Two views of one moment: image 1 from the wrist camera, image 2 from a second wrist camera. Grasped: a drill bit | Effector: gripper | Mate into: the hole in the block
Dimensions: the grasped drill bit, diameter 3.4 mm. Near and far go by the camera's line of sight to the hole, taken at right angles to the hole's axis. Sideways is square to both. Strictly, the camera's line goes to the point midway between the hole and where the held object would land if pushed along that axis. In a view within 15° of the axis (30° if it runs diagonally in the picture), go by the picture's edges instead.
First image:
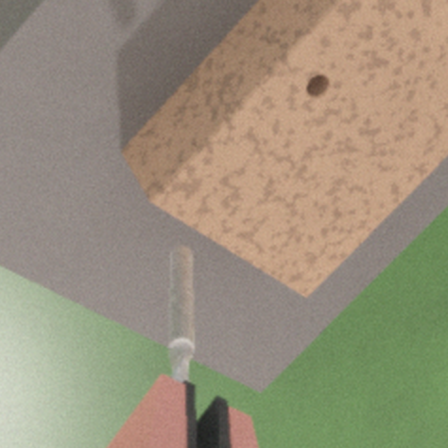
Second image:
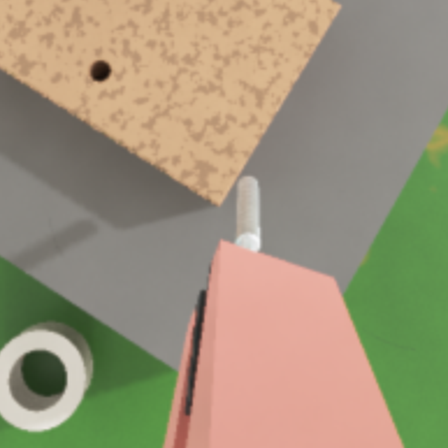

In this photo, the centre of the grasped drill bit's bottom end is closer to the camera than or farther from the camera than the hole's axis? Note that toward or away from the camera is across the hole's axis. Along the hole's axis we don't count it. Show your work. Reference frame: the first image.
Leading end at (181, 254), hole at (318, 86)
Gap along the axis ≈ 7.5 mm
Pushed straight in, it lands at (164, 225)
Its miss has a component of 18.4 px farther from the camera
Scale that way ≈ 4.67 px/mm
Offset = 18.4 / 4.67 = 3.9 mm
So: Farther
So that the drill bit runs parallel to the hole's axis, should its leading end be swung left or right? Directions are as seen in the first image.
Left
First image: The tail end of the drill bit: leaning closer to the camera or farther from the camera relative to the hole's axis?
Closer
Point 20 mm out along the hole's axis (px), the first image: (385, 153)
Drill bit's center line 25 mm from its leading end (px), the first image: (181, 356)
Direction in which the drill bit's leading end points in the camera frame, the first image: [0.00, -0.39, 0.92]
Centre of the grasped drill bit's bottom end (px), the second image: (248, 185)
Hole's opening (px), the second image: (99, 70)
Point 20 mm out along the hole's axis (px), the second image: (86, 52)
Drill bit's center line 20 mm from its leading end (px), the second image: (247, 234)
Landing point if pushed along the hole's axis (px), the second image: (245, 185)
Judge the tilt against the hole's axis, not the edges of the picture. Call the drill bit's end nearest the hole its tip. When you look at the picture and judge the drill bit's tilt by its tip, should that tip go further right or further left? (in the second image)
The tip should go further left.
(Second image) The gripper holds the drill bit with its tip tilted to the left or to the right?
The tip is tilted to the right.
